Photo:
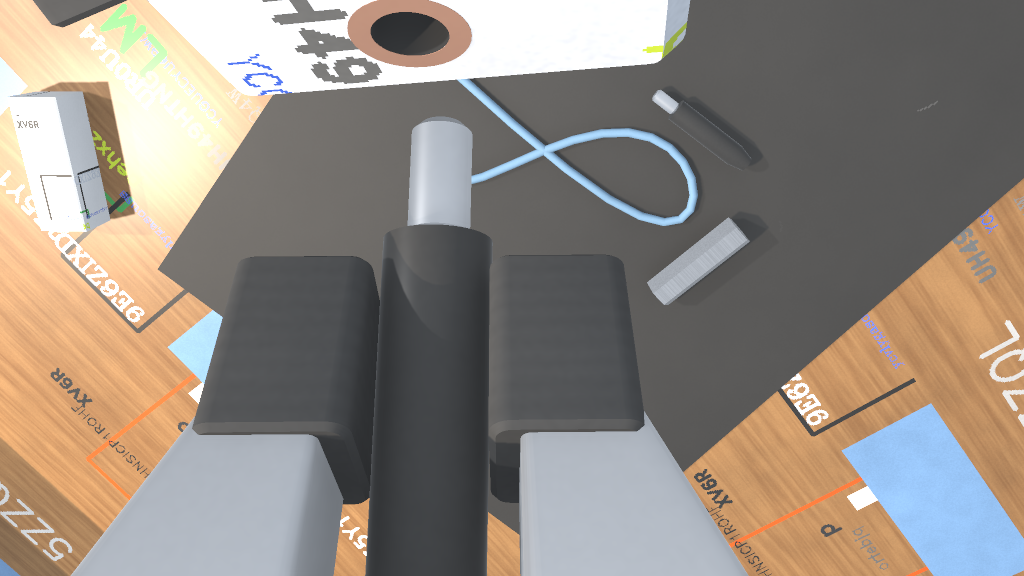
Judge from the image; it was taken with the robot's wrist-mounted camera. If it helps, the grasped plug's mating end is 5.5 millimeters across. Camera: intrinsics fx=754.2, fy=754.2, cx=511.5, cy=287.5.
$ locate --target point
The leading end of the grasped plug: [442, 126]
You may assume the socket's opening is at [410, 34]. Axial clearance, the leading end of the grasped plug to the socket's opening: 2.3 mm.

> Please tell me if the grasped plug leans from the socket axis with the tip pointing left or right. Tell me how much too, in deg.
1.2 degrees right
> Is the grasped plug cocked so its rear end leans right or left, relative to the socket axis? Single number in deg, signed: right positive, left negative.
-1.2
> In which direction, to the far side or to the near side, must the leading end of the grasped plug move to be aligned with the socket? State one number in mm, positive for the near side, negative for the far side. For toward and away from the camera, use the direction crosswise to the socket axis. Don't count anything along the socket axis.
10.9
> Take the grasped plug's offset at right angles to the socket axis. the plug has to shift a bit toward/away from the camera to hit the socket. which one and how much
toward, 10.9 mm
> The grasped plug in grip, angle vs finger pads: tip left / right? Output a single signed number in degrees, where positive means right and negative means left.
1.2
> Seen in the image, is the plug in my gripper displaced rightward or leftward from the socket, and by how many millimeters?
Rightward, 2.8 mm
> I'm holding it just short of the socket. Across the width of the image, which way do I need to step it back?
To the left.
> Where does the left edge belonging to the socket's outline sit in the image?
[370, 32]
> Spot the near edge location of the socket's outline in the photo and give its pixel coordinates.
[409, 11]
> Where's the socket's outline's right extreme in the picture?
[449, 36]
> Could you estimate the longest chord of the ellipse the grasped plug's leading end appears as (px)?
42
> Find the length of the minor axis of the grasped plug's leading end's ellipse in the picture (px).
19
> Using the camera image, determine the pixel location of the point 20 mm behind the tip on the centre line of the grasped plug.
[434, 343]
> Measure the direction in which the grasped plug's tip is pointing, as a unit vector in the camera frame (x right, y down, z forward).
[0.01, -0.97, 0.24]
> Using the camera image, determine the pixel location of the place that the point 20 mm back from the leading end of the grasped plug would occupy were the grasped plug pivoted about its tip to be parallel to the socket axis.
[439, 343]
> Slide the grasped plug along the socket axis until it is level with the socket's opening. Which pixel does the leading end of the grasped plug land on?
[442, 102]
